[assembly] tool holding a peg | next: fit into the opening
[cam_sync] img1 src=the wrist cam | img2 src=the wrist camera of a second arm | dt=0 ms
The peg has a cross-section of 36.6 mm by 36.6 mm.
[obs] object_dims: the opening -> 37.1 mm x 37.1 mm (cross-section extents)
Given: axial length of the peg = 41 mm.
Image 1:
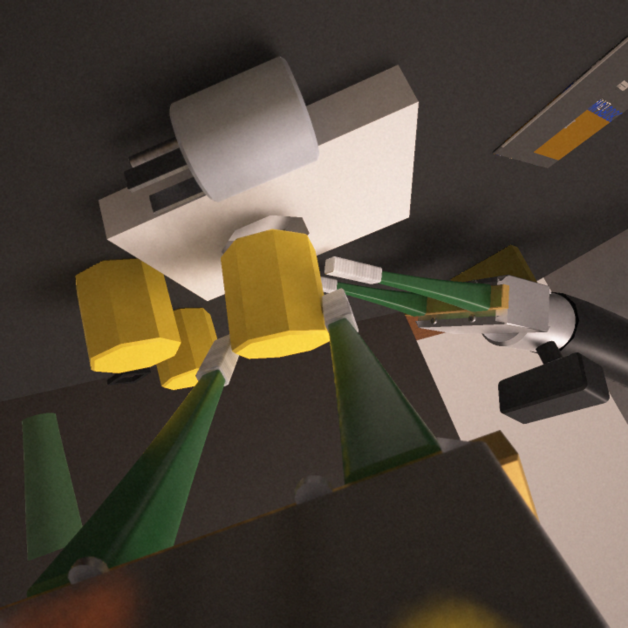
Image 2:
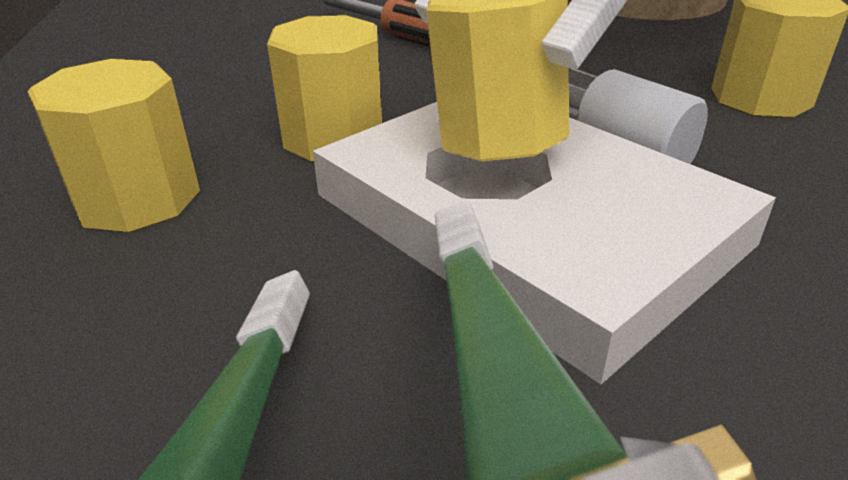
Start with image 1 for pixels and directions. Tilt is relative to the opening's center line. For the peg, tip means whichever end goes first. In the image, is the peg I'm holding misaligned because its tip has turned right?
Yes
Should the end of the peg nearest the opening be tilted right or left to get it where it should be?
left
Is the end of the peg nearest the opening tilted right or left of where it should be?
right
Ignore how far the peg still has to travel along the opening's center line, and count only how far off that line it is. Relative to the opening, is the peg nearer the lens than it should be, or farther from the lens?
Nearer
